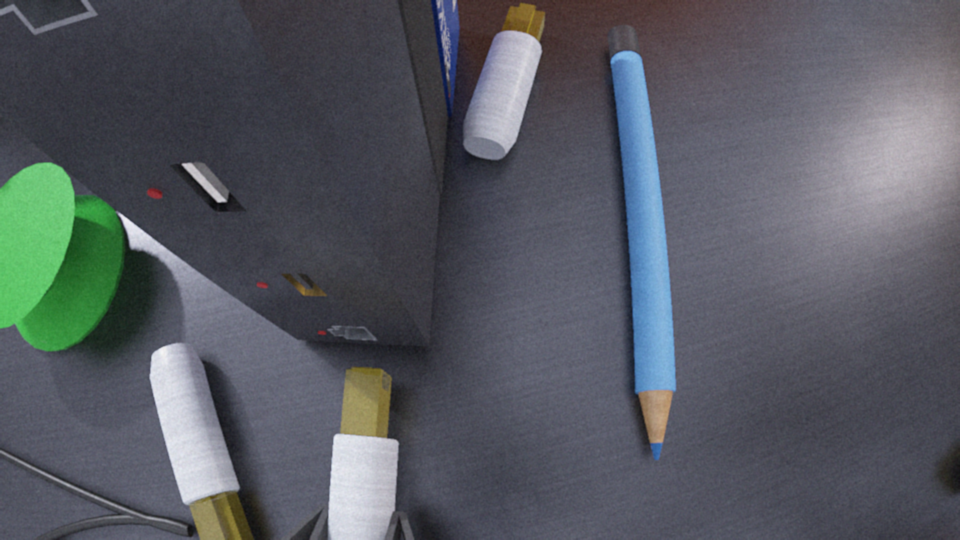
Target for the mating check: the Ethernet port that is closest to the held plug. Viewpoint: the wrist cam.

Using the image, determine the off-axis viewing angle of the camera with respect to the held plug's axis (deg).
82°
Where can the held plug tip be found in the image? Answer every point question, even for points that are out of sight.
(372, 371)
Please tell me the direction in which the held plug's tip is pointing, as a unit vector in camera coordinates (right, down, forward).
[0.04, -0.94, 0.34]
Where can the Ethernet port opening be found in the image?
(355, 333)
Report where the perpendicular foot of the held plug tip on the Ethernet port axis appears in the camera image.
(351, 372)
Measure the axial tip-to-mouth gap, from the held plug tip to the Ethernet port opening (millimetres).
9 mm
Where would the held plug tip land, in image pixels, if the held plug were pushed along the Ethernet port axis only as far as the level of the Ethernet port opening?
(375, 331)
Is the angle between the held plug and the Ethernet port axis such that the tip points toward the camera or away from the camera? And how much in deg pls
0°
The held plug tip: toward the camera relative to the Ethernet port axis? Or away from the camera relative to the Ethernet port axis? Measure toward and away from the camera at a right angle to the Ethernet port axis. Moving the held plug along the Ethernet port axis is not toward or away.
toward
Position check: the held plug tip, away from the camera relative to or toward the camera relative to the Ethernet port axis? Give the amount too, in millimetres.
toward, 4 mm
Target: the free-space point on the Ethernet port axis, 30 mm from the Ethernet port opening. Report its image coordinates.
(345, 460)
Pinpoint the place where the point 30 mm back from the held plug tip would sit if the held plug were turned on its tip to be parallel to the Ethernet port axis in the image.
(363, 504)
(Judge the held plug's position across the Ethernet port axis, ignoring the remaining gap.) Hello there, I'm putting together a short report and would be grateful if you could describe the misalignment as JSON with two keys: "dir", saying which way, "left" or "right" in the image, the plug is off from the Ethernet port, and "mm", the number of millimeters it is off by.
{"dir": "right", "mm": 5}
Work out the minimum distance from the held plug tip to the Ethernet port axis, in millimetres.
6 mm
